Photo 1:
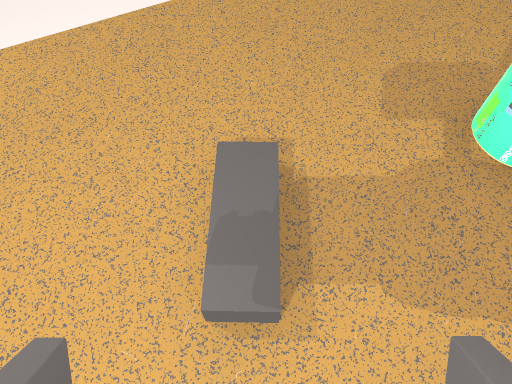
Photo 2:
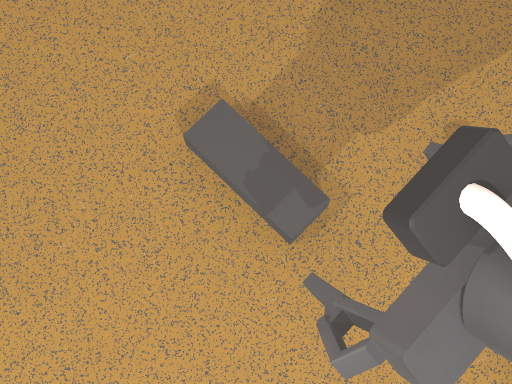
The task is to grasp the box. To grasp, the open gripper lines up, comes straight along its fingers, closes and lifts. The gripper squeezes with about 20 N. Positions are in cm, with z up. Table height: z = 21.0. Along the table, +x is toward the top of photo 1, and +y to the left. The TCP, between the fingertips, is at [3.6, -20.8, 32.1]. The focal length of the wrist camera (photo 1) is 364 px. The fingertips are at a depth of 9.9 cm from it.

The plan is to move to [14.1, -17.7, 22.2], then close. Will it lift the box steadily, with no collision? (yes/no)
yes

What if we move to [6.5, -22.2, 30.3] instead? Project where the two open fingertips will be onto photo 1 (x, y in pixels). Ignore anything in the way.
[153, 279] and [441, 278]

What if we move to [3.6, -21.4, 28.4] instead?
[130, 376] and [418, 375]

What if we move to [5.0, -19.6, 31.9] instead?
[43, 310] and [388, 308]
